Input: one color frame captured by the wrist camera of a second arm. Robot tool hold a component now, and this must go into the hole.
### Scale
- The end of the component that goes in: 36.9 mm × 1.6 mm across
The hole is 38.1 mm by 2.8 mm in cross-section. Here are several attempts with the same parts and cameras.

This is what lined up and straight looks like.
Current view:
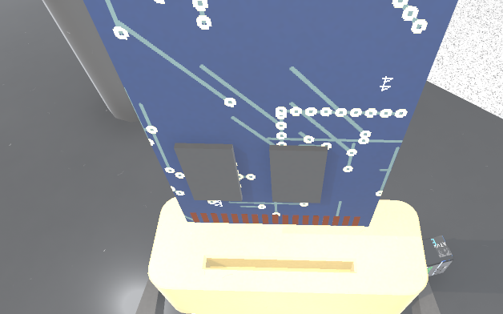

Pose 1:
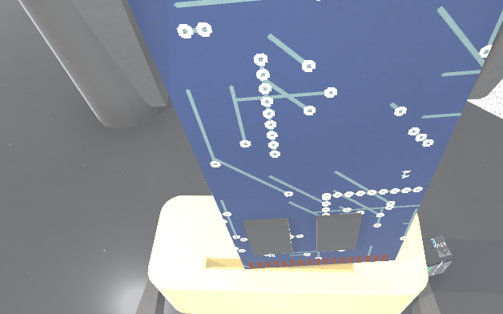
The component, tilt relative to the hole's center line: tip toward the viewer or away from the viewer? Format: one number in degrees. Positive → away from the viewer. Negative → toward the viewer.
0.3
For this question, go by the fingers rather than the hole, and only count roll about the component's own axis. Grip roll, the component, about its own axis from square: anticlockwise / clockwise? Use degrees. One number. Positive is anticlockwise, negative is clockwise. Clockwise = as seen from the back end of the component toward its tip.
0.0
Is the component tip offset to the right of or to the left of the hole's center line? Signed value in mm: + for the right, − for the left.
9.8
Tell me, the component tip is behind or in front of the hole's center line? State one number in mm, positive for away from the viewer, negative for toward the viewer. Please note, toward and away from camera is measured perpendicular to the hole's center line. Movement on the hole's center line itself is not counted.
-0.1
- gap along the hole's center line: 3.0 mm

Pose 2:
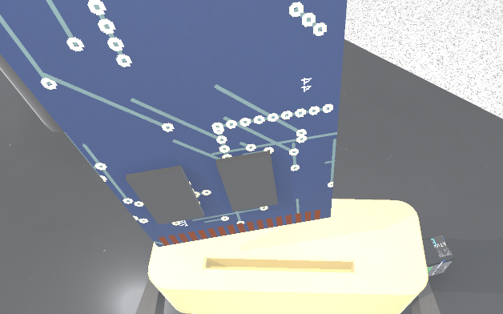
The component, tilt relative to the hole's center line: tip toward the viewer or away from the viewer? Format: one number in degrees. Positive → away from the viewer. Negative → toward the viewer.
-1.0
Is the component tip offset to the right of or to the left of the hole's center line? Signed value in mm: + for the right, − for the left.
-7.1
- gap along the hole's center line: 18.1 mm

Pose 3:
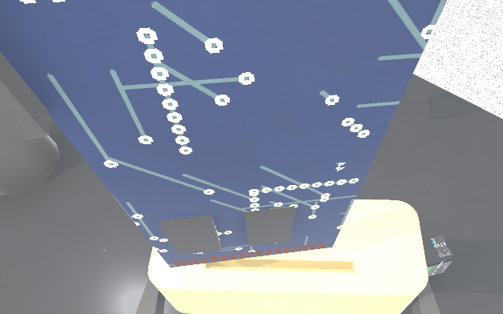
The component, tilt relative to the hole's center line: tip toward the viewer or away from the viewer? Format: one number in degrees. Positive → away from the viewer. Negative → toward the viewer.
5.9
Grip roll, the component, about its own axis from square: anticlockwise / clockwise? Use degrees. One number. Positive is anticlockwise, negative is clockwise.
-11.3
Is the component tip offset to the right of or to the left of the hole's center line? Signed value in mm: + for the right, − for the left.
-6.2
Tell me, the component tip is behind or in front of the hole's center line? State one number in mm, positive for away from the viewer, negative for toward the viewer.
-1.4
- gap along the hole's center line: 10.4 mm

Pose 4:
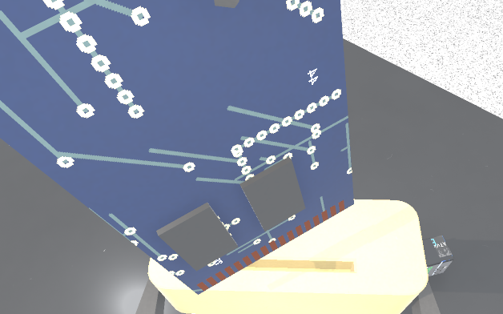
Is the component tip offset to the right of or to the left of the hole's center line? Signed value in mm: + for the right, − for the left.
-0.7
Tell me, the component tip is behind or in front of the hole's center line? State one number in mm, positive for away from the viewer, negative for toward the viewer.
-4.2
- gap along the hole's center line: 18.6 mm

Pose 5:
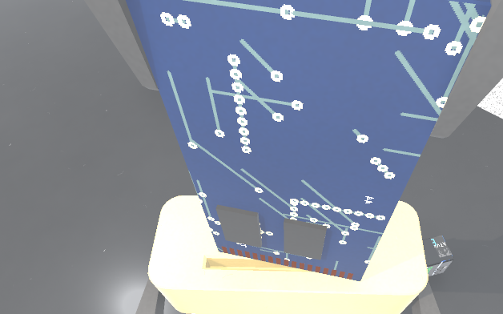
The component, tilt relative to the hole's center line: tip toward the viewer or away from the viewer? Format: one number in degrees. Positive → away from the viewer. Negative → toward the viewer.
-0.3
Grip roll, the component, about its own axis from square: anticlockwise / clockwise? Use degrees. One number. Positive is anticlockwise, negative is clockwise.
0.0
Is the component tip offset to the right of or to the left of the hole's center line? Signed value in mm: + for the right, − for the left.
2.3
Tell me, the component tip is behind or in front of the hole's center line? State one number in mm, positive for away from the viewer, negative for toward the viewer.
-0.1
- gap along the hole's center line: 0.2 mm

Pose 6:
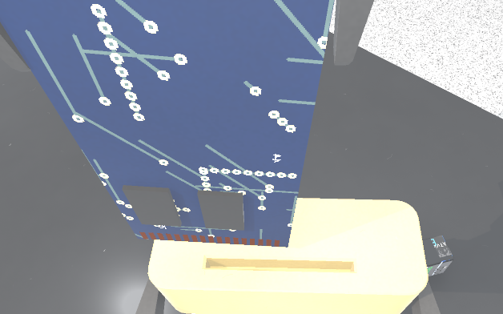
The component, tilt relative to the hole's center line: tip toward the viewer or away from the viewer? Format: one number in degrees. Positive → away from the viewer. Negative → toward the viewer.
2.3
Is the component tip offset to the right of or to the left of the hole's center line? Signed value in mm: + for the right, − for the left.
-14.8
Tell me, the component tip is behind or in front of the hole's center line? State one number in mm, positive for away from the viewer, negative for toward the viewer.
7.9
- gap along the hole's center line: 4.9 mm

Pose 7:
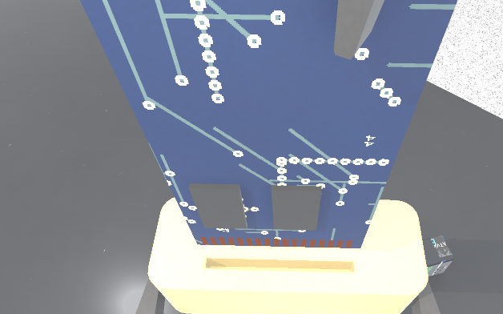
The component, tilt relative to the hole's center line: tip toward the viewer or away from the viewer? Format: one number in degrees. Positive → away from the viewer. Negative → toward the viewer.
0.0
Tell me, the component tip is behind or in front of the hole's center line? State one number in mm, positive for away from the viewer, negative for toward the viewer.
-0.3
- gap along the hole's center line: 11.8 mm
